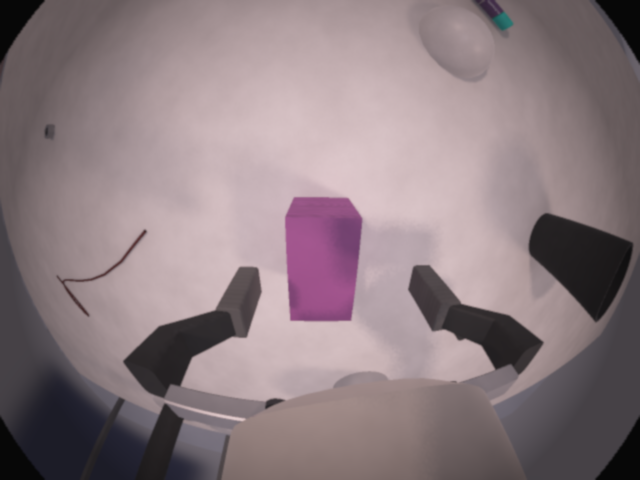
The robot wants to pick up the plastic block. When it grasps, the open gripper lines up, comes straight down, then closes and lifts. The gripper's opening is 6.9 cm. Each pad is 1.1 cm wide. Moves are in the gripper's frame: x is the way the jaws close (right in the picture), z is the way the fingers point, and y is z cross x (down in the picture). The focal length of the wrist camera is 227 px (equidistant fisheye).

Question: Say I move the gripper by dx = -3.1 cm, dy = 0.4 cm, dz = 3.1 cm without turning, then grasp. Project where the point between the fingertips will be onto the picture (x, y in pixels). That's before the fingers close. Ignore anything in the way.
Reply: (278, 257)

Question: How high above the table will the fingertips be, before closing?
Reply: 3.0 cm

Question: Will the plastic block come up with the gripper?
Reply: No.

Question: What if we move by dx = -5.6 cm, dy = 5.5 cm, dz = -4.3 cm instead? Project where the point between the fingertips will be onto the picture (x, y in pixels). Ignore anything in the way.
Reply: (221, 417)

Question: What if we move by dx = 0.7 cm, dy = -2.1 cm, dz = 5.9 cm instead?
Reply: (341, 203)

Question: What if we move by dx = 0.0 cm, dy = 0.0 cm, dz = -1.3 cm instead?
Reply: (340, 298)

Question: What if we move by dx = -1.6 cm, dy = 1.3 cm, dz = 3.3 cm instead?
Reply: (305, 269)

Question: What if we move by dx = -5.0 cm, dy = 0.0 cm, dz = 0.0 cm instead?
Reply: (229, 279)

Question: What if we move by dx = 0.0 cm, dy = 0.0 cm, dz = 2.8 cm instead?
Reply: (333, 253)

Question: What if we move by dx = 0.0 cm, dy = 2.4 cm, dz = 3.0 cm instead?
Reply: (331, 287)

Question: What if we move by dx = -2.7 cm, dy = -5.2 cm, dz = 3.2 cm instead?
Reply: (281, 156)
